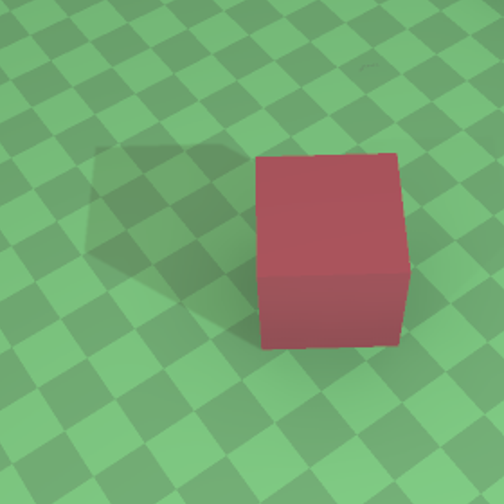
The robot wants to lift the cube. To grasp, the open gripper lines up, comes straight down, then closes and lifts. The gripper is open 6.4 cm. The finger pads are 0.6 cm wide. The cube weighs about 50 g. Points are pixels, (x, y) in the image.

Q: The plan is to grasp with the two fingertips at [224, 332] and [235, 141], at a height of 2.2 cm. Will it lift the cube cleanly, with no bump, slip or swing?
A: No.
